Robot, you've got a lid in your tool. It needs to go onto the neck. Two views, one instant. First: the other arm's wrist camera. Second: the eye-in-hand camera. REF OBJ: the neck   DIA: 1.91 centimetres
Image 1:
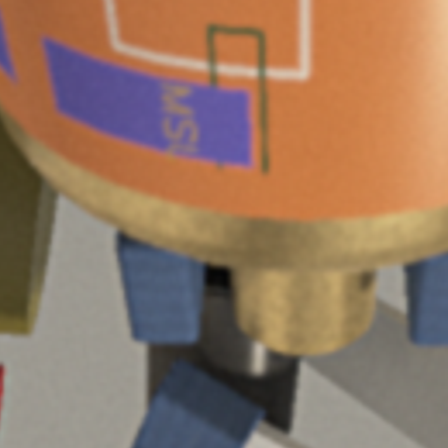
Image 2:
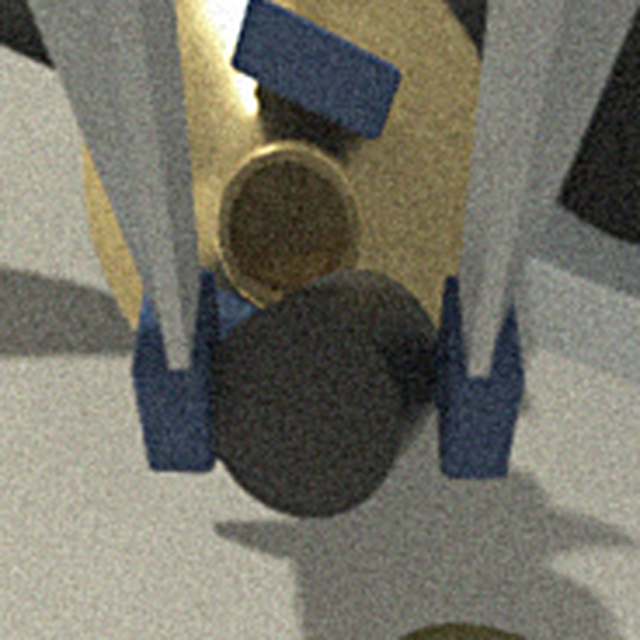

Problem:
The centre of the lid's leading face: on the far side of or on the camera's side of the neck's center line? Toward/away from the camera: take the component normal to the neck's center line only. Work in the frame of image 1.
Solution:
far side
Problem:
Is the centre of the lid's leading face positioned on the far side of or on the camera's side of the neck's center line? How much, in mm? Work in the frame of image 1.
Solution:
far side, 14.5 mm
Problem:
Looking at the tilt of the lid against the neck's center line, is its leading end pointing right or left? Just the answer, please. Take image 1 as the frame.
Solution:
right
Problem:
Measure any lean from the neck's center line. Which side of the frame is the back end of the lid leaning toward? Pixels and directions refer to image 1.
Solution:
Left
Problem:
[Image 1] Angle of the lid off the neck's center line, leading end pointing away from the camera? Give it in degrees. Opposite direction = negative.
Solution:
15
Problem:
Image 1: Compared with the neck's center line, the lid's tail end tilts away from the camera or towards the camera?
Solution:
towards
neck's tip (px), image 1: [304, 307]
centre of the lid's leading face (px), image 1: [229, 259]
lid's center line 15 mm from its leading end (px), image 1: [224, 355]
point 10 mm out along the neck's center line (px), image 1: [303, 364]
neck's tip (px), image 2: [289, 233]
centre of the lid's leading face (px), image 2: [358, 367]
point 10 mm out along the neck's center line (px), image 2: [286, 244]
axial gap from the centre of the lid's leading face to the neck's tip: 3.4 mm
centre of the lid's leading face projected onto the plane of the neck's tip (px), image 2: [357, 361]
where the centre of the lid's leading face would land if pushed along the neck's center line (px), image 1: [228, 239]
